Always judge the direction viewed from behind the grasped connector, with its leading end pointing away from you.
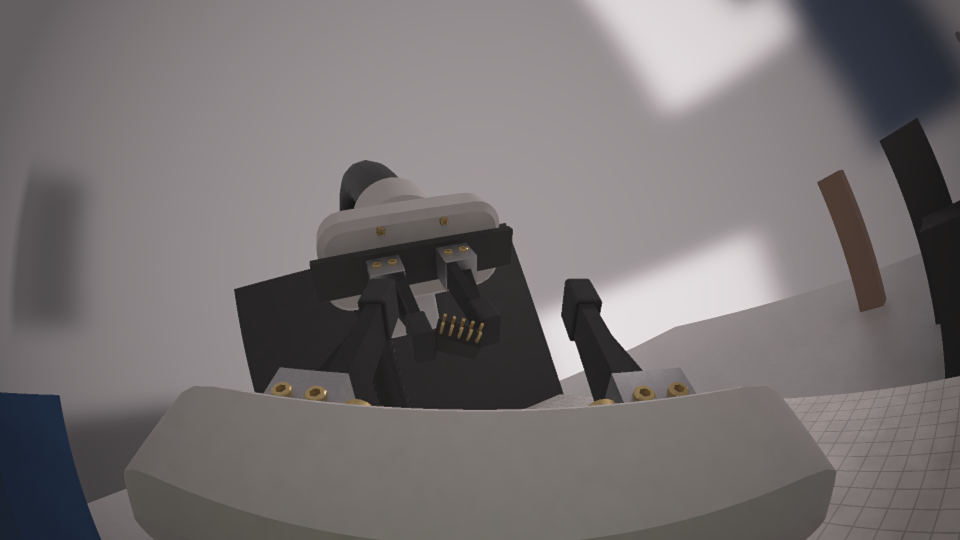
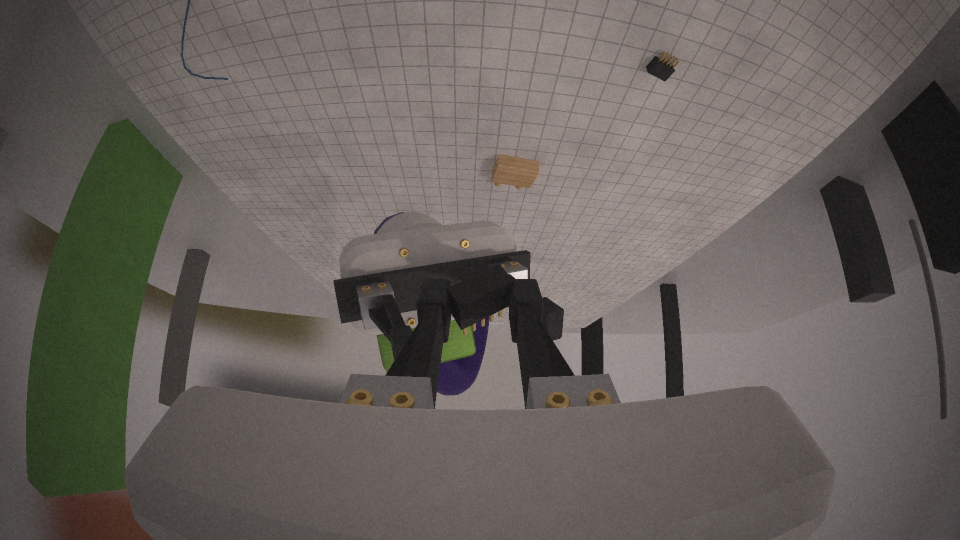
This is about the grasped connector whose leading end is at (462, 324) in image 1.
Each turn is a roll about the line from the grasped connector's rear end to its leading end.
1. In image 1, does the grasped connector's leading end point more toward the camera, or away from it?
Toward

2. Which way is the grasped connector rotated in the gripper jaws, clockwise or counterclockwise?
Counterclockwise
